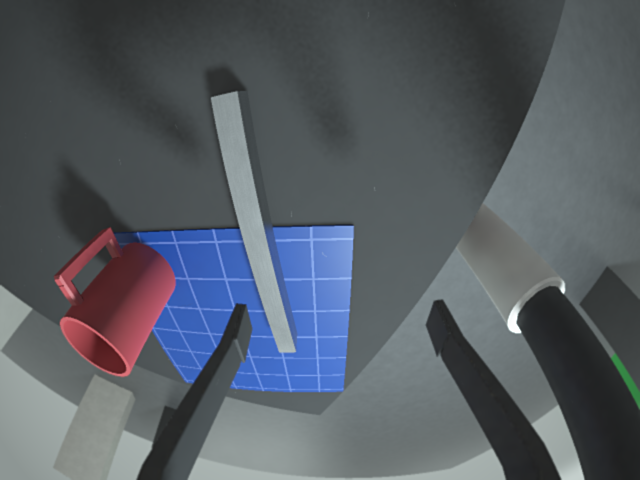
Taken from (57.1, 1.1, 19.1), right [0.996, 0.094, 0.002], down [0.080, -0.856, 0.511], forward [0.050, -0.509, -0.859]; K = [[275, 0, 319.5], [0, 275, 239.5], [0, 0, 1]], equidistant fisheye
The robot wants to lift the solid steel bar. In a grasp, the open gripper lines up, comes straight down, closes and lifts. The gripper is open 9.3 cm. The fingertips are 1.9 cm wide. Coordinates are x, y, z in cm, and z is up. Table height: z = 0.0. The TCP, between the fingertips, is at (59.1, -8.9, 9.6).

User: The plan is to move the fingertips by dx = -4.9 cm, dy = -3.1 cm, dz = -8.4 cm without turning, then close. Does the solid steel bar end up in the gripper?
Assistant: Yes.

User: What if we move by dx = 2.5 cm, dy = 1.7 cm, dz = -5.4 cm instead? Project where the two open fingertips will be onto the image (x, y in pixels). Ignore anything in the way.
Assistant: (305, 238) and (444, 236)

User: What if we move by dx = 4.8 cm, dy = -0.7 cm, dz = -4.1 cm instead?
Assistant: (337, 282) and (466, 277)
